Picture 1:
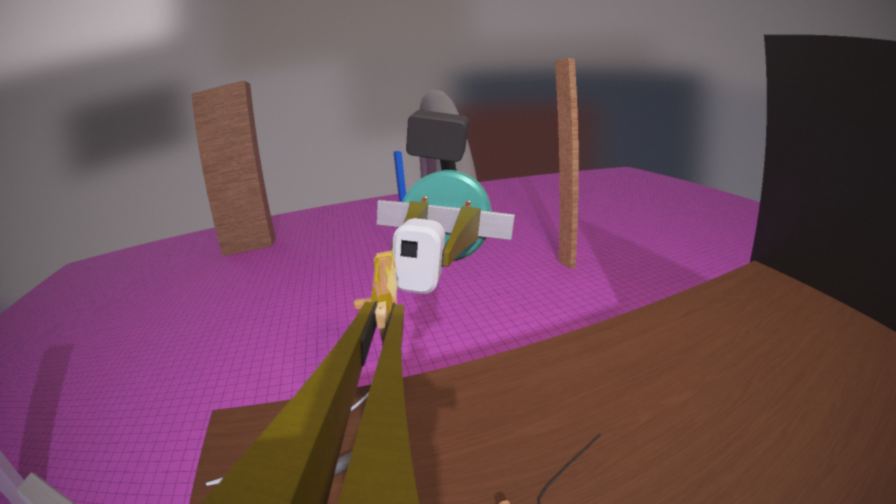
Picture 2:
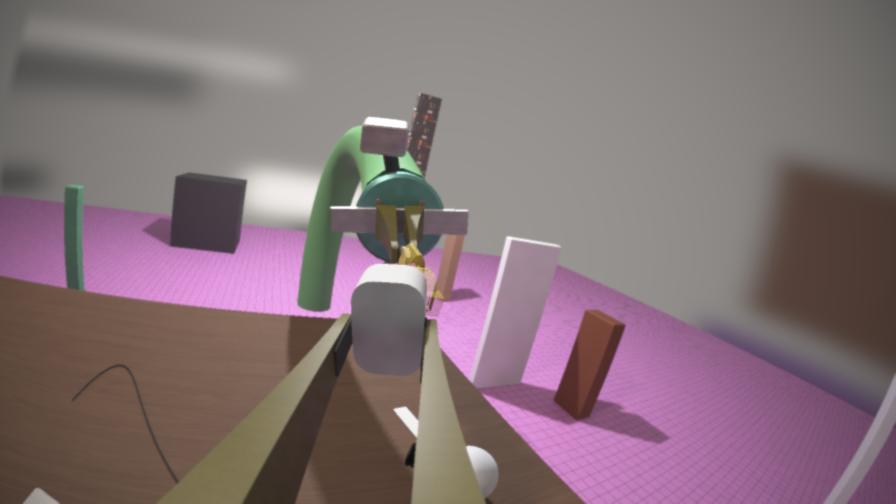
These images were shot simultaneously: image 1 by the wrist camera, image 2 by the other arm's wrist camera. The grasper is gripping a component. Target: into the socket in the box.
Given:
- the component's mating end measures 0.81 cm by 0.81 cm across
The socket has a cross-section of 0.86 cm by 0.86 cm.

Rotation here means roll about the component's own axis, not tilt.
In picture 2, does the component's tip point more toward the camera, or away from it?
toward

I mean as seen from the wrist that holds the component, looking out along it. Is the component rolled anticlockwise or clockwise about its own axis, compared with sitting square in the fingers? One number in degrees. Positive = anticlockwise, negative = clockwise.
12

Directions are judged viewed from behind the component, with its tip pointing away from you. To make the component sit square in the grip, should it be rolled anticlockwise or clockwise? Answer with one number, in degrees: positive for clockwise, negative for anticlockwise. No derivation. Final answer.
12
